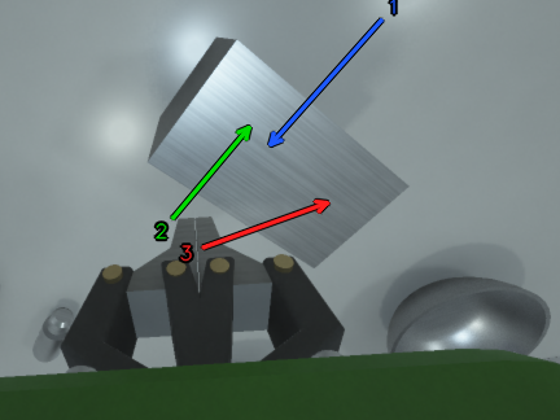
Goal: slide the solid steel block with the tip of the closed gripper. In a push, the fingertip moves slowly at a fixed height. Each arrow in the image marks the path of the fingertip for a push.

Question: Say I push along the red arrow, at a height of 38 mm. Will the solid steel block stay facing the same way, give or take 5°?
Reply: No
